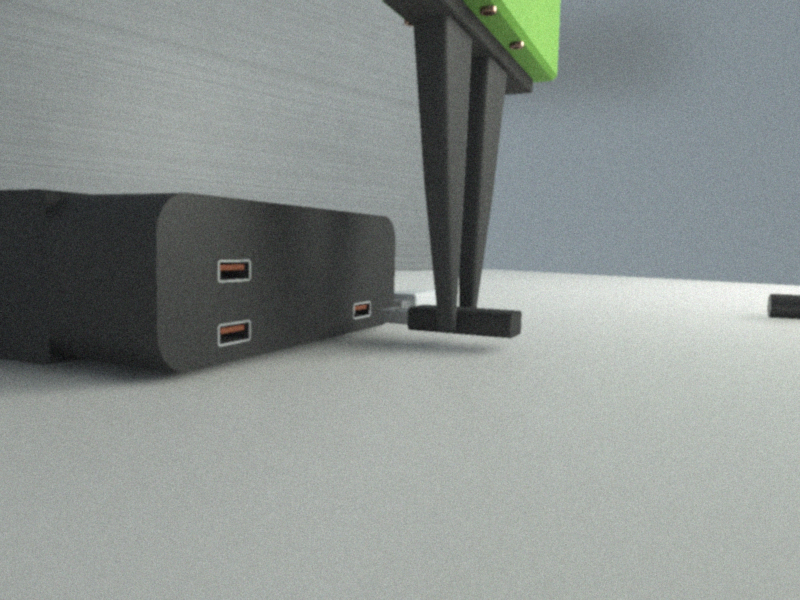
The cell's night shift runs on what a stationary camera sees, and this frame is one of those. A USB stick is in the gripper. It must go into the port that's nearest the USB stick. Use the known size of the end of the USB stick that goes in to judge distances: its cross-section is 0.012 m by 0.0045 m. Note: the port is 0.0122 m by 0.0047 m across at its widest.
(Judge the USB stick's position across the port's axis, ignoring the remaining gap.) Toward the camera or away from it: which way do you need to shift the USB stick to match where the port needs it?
Away

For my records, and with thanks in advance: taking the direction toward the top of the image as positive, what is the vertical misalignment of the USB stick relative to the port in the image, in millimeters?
-1.0 mm
